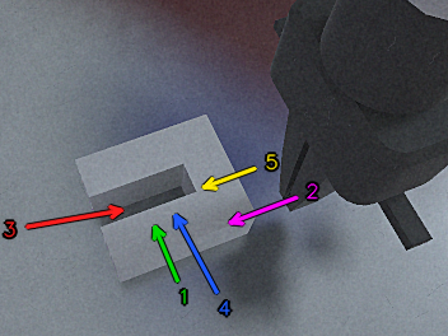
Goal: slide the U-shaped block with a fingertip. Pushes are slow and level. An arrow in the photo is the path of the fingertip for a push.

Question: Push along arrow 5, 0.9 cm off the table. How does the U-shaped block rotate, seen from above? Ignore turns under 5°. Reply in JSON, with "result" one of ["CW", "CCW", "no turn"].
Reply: {"result": "no turn"}
